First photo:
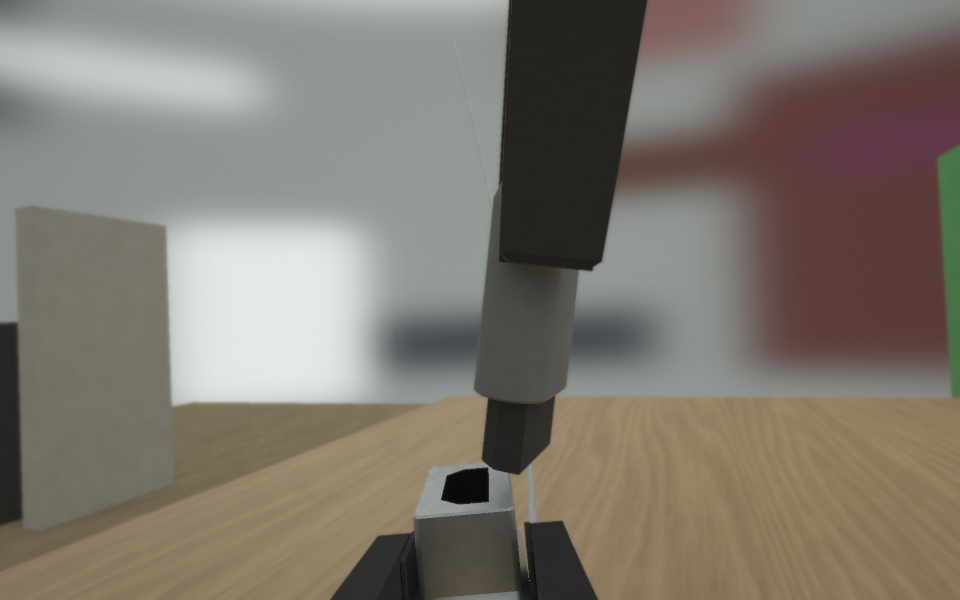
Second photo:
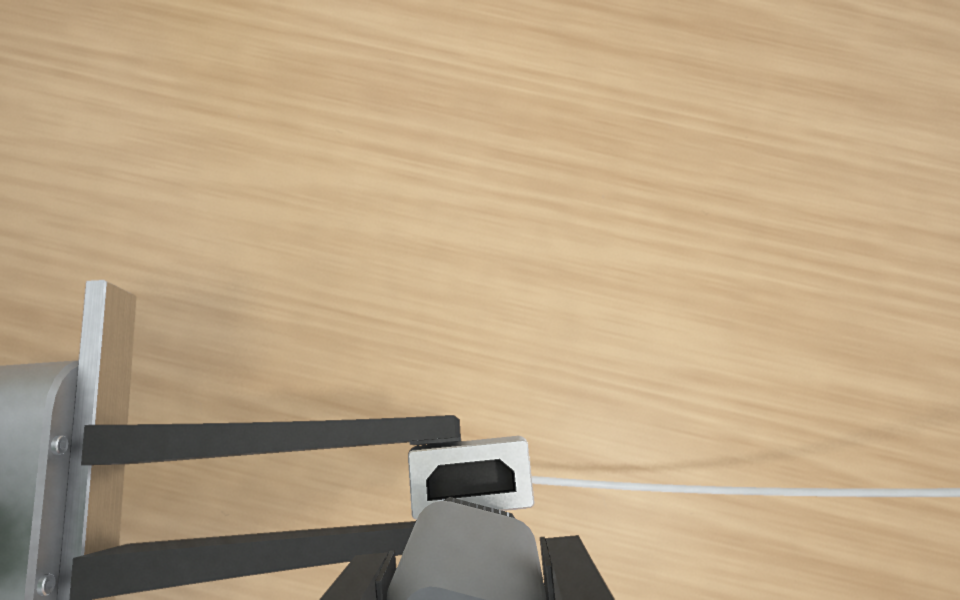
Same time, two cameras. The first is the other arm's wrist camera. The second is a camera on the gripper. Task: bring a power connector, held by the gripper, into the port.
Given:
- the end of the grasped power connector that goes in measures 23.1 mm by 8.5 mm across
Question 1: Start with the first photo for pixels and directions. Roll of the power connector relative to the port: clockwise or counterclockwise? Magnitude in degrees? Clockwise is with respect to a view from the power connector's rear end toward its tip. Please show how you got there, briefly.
Across its tip, its midline runs from (495, 450) to (536, 459)
Matched to the port, that would run from (494, 452) to (536, 456)
So it's rolled about 20° clockwise
Answer: 20° clockwise
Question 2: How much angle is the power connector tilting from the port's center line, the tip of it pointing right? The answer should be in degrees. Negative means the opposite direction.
-11
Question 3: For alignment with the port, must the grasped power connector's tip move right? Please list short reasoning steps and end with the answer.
Tip at (515, 454), port at (466, 484)
Gap along the axis ≈ 4.8 mm
Pushed straight in, it lands at (517, 479)
Its miss has a component of 51.6 px right
Scale that way ≈ 5.11 px/mm
Offset = 51.6 / 5.11 = 10.1 mm
Answer: No
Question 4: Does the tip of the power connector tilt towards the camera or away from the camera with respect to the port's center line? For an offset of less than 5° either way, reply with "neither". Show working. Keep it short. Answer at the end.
If it were straight, the power connector would be seen about 76° from end-on
It's seen about 73° from end-on
Its rear end leans 76 - 73 = 3° towards the camera, so its tip points away from the camera
Answer: neither
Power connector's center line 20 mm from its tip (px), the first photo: (526, 353)
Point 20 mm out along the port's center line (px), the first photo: (457, 382)
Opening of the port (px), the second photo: (470, 479)
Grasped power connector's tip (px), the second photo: (476, 521)
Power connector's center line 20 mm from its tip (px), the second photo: (474, 550)
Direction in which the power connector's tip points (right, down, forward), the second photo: [0.03, 0.05, 1.00]
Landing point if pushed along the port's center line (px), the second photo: (476, 519)
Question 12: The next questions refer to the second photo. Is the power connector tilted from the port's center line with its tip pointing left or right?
Right
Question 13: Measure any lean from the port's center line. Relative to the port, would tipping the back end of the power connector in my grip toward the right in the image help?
Yes
